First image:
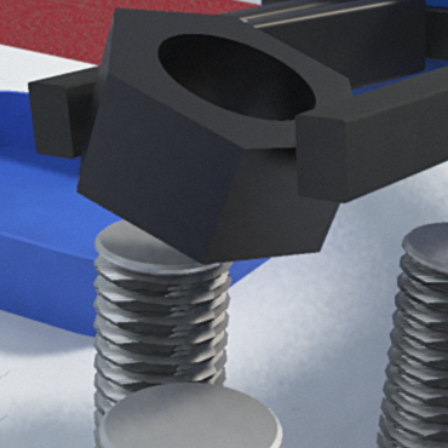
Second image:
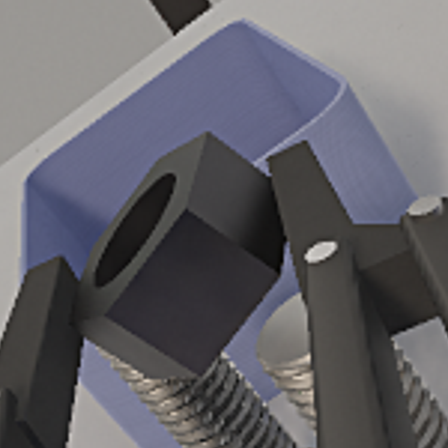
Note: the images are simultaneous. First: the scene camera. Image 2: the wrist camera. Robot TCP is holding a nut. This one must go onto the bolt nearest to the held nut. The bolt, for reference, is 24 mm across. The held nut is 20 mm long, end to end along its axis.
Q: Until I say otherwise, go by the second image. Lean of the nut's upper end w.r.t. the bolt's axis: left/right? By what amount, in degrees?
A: Left, 17.0 deg
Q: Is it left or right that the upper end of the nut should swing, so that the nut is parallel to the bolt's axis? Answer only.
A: Right
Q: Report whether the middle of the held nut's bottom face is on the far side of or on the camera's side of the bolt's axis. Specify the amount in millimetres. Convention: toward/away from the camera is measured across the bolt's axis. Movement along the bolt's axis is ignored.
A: Far side, 5.4 mm
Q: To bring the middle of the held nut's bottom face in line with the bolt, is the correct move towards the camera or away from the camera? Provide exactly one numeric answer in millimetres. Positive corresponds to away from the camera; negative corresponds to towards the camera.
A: -5.4
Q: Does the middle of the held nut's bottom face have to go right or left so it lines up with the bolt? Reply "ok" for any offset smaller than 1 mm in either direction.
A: Right
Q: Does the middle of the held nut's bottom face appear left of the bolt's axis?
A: Yes
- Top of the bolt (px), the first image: (164, 239)
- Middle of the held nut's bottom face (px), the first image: (200, 186)
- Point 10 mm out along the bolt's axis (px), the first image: (165, 184)
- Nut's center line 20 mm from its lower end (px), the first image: (237, 78)
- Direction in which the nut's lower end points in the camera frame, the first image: [-0.36, 0.75, 0.55]
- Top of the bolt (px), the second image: (305, 321)
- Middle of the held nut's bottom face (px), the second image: (221, 289)
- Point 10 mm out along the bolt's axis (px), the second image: (276, 282)
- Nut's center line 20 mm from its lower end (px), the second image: (135, 230)
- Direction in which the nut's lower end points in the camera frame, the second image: [0.78, 0.54, 0.32]
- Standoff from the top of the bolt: 13.1 mm
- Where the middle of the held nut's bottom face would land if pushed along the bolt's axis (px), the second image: (259, 338)
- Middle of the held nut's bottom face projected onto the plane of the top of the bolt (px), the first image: (197, 261)
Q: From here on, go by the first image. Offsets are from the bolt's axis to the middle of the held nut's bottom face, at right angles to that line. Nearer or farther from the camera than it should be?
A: nearer
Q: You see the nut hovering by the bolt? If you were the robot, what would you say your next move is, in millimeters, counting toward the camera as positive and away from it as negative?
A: -8.8 mm
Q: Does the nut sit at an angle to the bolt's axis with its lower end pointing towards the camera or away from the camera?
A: Away
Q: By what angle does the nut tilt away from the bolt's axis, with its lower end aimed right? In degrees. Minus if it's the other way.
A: -13.7
